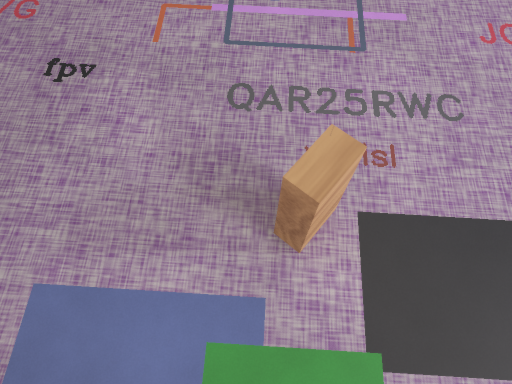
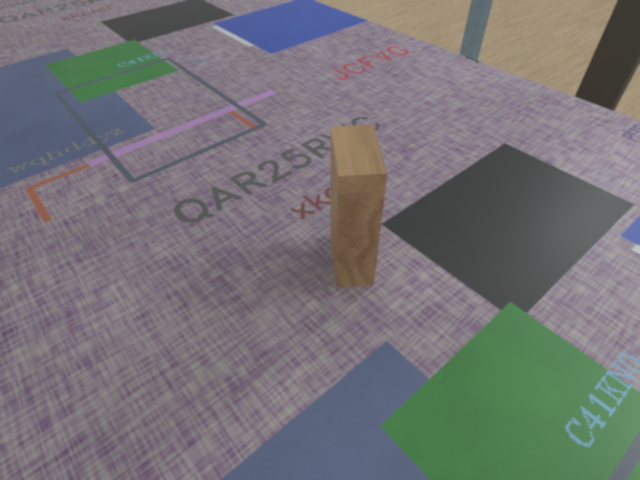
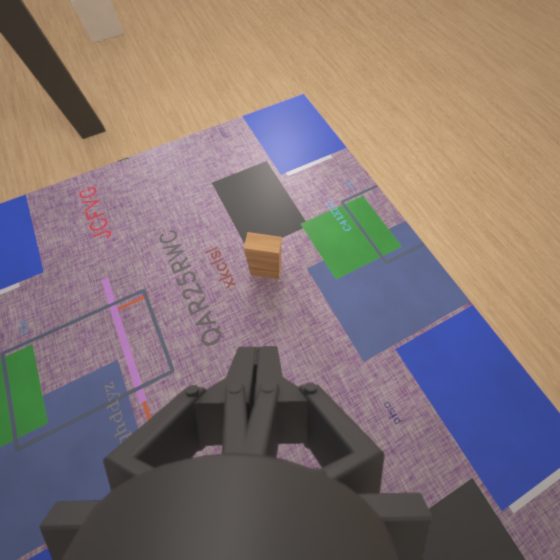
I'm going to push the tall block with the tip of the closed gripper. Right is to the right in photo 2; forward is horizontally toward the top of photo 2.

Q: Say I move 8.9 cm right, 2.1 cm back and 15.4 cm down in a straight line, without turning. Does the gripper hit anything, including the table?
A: Yes
